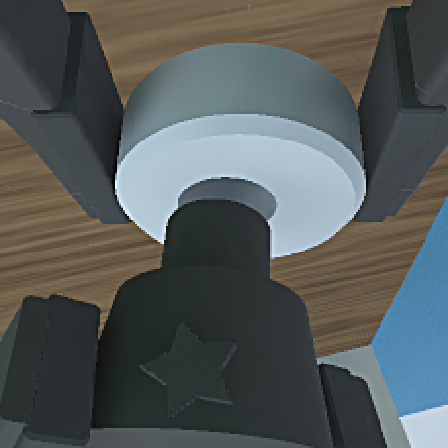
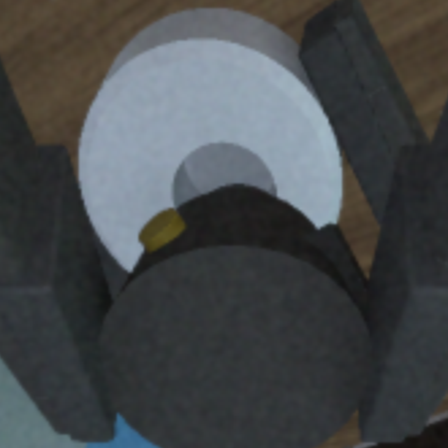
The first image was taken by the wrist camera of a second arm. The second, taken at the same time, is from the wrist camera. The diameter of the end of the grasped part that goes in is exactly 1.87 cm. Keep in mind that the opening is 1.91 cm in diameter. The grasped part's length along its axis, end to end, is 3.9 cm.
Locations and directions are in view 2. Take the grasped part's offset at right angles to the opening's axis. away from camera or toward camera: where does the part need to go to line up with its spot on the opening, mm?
toward camera, 2.4 mm

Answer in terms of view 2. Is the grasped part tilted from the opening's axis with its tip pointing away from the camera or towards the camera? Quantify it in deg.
Away, 1°

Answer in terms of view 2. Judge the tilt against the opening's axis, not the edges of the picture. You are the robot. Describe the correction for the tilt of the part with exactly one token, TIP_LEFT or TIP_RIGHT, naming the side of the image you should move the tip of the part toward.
TIP_RIGHT

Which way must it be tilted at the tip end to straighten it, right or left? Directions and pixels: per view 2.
right

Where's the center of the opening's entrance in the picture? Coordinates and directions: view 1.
[227, 206]

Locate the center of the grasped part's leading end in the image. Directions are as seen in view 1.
[219, 227]

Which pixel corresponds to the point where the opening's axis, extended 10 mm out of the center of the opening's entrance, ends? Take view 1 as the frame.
[226, 252]

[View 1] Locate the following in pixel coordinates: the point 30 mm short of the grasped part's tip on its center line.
[204, 393]

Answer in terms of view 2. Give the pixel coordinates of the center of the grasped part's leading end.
[238, 234]

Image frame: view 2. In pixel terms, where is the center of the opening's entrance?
[224, 197]

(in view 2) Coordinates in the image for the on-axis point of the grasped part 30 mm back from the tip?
[236, 336]

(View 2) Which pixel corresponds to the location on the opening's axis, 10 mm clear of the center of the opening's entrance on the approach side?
[219, 226]

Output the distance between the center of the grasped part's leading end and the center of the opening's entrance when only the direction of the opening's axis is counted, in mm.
7.1 mm

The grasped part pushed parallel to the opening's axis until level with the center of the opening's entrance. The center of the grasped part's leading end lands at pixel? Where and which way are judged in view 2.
[241, 214]

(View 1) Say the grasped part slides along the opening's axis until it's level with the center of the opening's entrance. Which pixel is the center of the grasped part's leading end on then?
[220, 194]

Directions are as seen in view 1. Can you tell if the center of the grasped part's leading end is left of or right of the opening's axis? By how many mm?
Left, 1.3 mm

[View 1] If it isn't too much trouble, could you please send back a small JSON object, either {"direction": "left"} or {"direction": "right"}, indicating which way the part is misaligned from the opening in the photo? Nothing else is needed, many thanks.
{"direction": "left"}

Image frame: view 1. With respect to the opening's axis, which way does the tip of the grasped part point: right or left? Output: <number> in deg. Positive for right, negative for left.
+3

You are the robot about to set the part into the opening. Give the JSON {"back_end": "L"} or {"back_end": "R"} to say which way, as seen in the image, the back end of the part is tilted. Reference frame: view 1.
{"back_end": "L"}
